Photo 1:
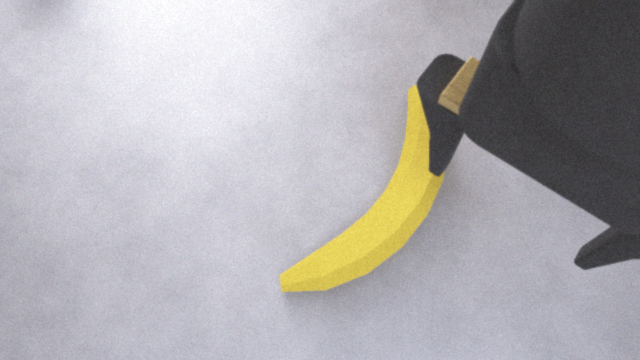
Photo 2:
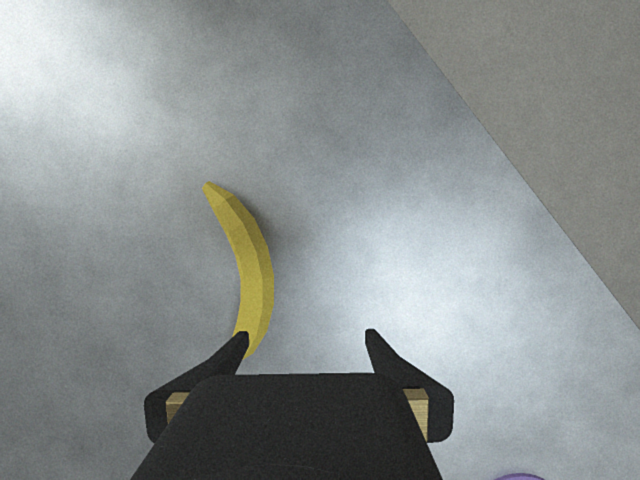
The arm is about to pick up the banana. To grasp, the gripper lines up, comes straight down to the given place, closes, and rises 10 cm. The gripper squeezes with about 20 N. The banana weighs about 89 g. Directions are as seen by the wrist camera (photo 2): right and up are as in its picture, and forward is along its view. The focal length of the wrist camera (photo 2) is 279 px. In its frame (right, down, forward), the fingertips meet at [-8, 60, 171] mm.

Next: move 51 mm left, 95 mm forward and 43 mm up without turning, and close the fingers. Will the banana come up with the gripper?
Yes

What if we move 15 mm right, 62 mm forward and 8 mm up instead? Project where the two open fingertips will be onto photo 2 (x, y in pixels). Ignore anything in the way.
[285, 302] and [370, 301]

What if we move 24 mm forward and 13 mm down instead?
[258, 344] and [359, 343]

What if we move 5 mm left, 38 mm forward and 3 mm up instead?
[254, 317] and [349, 315]

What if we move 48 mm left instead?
[171, 338] and [286, 336]
